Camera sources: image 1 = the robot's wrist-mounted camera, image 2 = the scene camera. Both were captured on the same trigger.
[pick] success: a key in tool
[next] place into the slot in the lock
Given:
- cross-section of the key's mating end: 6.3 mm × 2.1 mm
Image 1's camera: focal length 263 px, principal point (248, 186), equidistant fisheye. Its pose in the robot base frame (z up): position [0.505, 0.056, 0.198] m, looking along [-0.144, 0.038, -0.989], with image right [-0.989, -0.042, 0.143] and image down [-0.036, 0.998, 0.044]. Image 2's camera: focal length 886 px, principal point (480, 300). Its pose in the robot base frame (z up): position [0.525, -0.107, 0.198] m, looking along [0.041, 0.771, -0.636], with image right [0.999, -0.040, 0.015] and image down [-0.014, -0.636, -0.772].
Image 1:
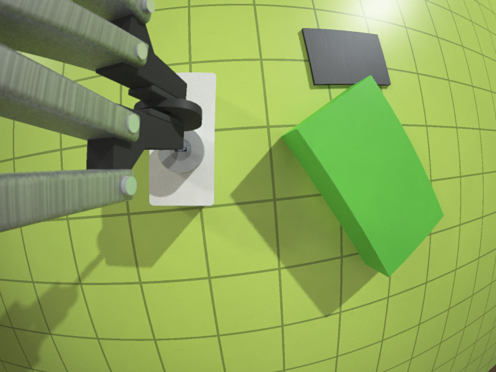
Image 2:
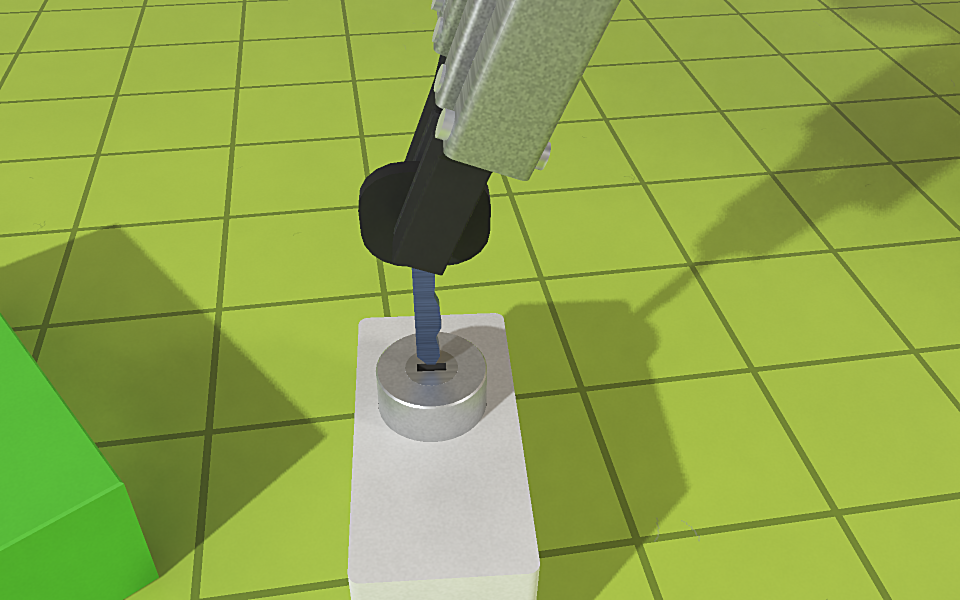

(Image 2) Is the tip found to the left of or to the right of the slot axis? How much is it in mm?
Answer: 0 mm
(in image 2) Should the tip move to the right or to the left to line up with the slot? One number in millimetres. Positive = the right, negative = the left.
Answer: 0
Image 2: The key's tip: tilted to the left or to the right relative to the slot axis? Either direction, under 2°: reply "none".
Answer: none
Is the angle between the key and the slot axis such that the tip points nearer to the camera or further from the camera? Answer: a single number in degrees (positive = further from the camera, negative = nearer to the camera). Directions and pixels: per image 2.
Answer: 10
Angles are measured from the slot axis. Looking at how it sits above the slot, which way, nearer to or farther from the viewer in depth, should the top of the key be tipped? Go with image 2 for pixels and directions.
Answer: Away from the viewer
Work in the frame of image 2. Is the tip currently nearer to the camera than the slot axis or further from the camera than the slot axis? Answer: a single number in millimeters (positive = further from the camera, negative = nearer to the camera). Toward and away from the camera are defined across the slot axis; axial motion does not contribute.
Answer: 0
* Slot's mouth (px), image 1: (180, 149)
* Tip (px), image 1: (180, 149)
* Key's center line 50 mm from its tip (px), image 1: (167, 112)
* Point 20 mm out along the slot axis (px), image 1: (175, 145)
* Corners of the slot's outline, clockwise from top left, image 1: (174, 147), (186, 147), (186, 151), (174, 151)
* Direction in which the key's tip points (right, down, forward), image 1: [-0.15, 0.12, 0.98]
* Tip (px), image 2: (431, 360)
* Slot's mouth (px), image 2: (431, 367)
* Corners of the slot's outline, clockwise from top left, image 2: (417, 364), (445, 362), (446, 370), (417, 371)
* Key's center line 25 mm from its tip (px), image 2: (428, 289)
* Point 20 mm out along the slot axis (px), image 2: (429, 301)
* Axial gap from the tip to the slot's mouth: 2 mm
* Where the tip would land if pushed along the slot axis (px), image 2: (431, 367)
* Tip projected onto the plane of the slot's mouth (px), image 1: (180, 149)
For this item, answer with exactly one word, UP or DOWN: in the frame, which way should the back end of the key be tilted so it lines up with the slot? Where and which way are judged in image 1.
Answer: DOWN
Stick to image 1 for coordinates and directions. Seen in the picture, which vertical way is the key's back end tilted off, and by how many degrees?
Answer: Up, 10°
